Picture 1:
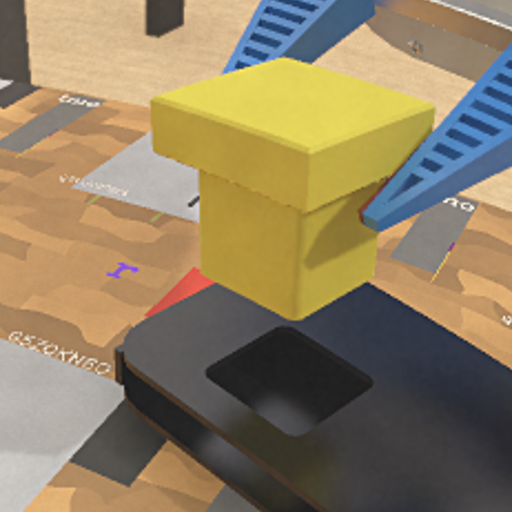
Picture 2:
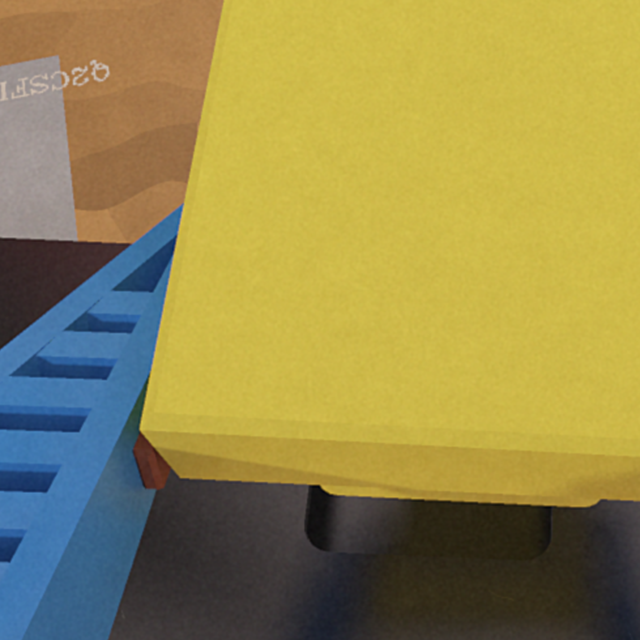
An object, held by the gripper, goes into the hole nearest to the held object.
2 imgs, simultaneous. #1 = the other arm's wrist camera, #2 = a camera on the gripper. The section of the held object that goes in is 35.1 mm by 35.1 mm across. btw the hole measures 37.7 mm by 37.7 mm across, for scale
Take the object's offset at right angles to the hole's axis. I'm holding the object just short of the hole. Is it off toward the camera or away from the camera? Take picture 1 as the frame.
It's off away from the camera.
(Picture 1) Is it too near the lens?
No
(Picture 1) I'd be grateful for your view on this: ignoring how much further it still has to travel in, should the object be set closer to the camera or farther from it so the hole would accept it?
closer
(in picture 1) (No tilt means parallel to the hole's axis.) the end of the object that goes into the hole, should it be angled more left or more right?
left
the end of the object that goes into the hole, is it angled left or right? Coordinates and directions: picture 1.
right
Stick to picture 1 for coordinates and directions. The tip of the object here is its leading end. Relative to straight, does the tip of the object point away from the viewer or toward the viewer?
toward
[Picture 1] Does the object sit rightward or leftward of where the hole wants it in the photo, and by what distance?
Leftward, 4.2 mm
